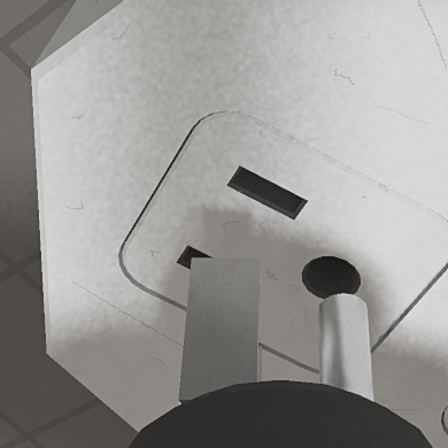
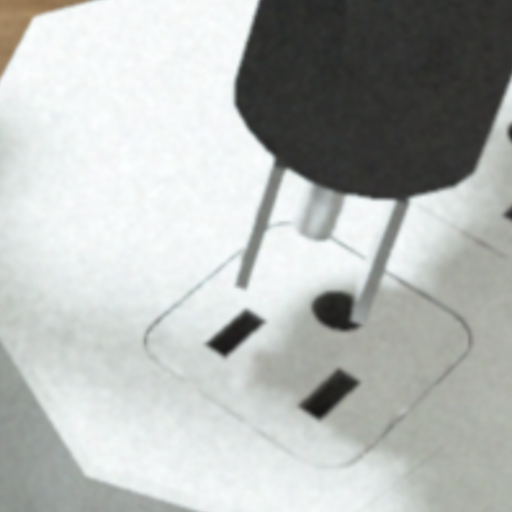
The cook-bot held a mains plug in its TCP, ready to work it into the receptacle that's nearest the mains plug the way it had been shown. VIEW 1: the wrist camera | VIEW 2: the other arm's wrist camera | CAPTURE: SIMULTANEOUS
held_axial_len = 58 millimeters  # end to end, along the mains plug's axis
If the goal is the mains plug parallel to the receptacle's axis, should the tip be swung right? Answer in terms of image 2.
yes

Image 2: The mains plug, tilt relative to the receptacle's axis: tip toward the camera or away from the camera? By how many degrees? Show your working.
Tip at (306, 262)
20 mm back along its center line: (358, 111)
If it were straight, that would be at (339, 124)
The difference has a component of 19.5 px away from the camera
At about 6.4 px/mm, that's 19.5 / 6.4 = 3.0 mm
Its tail end leans asin(3.0 / 20) = 9° that way, so its tip points toward the camera
Answer: 9° toward

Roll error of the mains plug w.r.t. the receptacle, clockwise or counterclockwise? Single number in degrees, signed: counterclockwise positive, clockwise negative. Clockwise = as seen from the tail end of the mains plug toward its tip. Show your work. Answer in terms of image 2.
Across its tip, its midline runs from (242, 244) to (370, 280)
Matched to the receptacle, that would run from (253, 229) to (360, 296)
So it's rolled about 28° counterclockwise
Answer: 28

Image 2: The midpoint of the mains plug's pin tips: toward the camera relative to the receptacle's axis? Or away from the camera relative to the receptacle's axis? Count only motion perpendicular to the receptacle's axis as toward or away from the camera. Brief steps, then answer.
Image 2: tip at (306, 262), receptacle at (309, 338)
Image 1: tip at (281, 306), receptacle at (282, 254)
Let g be the gap along the axis, d the offset away from image 2's camera, and s the offset to the right in image 2
s ≈ -2.3 mm
In image 2 it looks 7.9 mm out along the axis: 0.69 g + 0.72 d + 0.01 s = 7.9
In image 1 it looks 1.0 mm across the axis (right is positive): 0.99 d + 0.13 s = 1.0
Solving: g = 10.1 mm, d = 1.3 mm
Answer: away
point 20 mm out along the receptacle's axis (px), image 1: (248, 399)
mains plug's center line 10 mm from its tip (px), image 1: (281, 391)
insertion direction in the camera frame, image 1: [0.15, -0.57, 0.81]
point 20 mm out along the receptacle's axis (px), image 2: (342, 209)
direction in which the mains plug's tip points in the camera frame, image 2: [-0.17, 0.77, 0.62]
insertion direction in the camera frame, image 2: [-0.05, 0.70, 0.72]
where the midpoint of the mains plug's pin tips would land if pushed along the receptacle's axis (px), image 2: (291, 324)
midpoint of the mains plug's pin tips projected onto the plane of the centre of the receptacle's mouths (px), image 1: (296, 239)

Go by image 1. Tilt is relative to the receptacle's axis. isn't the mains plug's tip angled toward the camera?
yes
